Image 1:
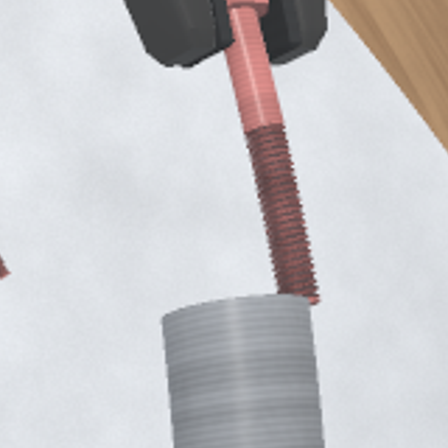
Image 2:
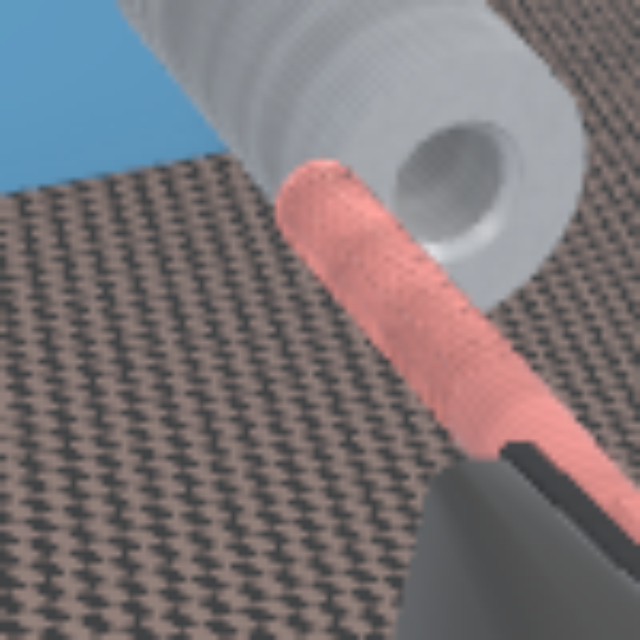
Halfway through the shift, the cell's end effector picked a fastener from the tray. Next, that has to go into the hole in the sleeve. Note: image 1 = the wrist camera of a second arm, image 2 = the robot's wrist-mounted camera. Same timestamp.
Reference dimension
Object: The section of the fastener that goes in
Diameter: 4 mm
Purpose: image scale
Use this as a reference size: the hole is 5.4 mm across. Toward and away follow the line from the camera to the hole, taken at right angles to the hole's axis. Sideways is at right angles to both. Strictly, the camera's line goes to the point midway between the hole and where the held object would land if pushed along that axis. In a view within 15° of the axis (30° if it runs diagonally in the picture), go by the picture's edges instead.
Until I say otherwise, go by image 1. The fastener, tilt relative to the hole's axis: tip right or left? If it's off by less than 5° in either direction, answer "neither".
neither
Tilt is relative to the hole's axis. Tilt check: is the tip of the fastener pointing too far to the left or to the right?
right
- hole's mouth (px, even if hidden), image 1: [235, 310]
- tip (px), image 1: [300, 306]
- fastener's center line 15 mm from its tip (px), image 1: [265, 134]
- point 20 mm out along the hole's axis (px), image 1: [198, 79]
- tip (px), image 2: [313, 199]
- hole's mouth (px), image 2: [455, 193]
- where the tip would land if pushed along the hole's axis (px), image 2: [310, 196]
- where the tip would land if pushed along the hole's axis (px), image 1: [300, 309]
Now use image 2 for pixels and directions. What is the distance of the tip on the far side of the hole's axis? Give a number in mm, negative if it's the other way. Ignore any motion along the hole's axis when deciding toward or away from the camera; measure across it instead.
-5.3
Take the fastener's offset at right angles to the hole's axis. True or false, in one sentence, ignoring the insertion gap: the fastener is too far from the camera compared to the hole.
False, it is not too far from the camera.
